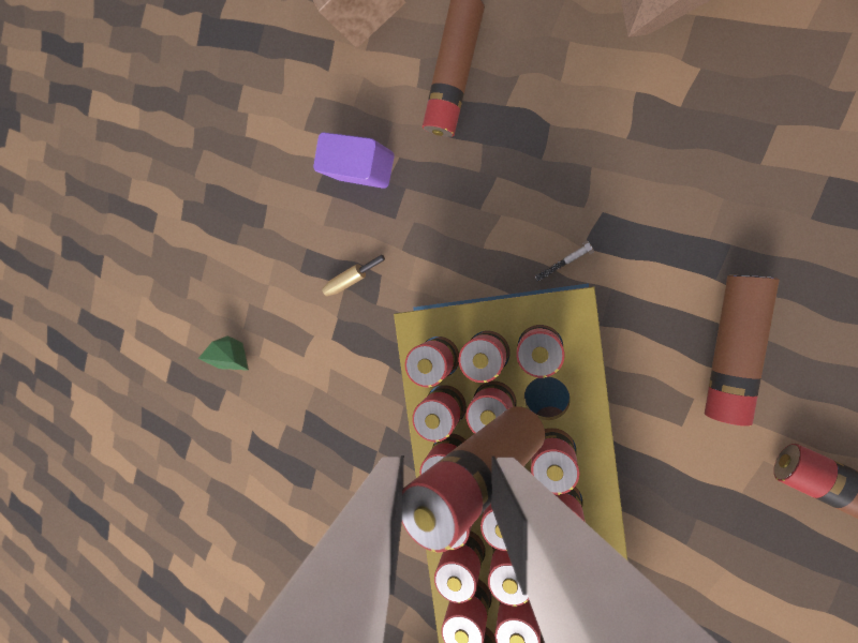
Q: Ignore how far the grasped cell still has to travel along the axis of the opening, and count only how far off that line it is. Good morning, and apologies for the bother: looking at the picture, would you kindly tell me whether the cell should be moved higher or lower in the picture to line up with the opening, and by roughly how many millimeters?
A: Higher, by 4.5 mm

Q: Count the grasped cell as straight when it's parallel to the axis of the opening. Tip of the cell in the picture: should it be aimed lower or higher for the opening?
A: lower

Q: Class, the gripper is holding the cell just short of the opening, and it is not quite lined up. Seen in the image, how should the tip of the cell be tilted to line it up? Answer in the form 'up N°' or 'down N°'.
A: down 4.3°

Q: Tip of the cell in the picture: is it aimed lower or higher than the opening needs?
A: higher

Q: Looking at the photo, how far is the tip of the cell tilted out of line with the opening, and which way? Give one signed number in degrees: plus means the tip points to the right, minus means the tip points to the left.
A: 18.8°

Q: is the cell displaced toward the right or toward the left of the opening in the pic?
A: toward the left

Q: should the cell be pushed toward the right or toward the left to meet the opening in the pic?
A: toward the right
